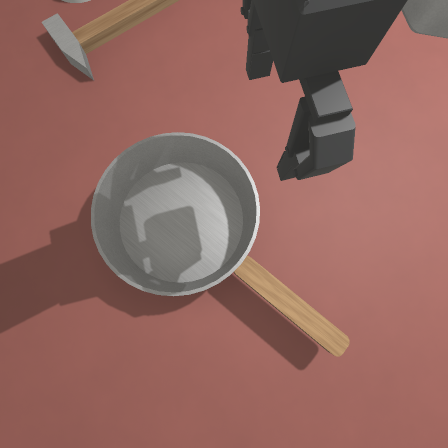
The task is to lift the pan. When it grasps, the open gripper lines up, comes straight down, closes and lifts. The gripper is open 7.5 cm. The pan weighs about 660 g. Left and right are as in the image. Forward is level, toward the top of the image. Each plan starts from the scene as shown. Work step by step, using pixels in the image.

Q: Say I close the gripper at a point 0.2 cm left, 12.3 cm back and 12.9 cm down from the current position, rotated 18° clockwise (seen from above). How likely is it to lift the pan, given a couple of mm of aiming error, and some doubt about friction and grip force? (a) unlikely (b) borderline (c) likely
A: Open fingertips: [253, 321] and [256, 251]
Their height above the table: 0.7 cm
Way in: a finger hits the pan at [252, 242].
Answer: a

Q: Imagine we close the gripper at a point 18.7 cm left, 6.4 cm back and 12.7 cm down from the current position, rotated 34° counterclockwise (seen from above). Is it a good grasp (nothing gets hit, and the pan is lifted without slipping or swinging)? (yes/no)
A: Open fingertips: [66, 211] and [112, 255]
Their height above the table: 0.9 cm
Way in: a finger hits the pan at [99, 249].
Answer: no
